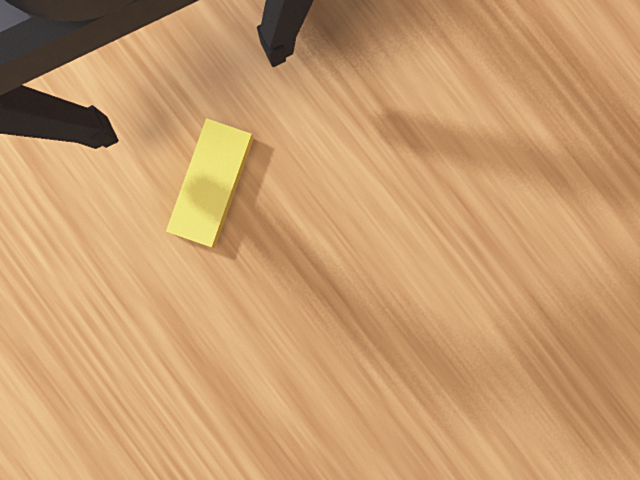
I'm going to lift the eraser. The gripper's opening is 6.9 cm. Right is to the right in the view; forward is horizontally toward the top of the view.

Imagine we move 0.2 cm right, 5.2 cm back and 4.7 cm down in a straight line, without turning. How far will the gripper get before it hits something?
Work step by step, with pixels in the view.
Path of the gripper's tip: [189, 91] to [209, 226]
Height above the table: 5.4 cm to 0.7 cm
Nothing is in the way.
Answer: All the way
